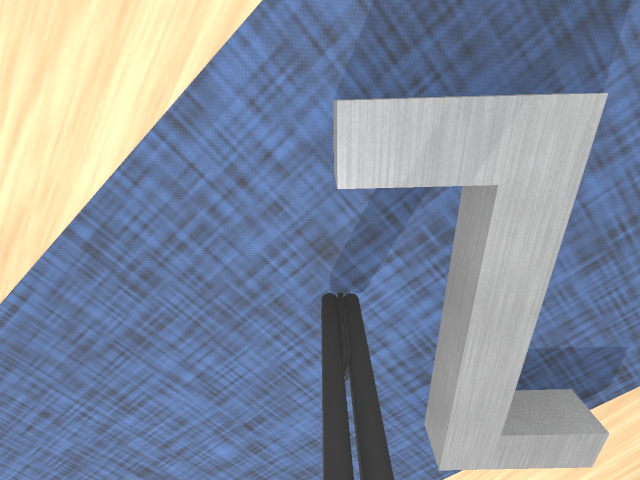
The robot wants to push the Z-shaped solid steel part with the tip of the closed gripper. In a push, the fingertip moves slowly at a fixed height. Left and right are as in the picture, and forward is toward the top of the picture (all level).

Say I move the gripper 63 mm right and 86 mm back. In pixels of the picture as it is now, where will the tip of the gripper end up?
[459, 446]

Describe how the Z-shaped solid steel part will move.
It slides, and turns counterclockwise by about 10° (seen from above).

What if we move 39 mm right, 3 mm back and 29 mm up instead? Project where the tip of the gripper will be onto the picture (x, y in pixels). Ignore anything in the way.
[469, 366]

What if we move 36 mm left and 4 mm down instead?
[250, 298]
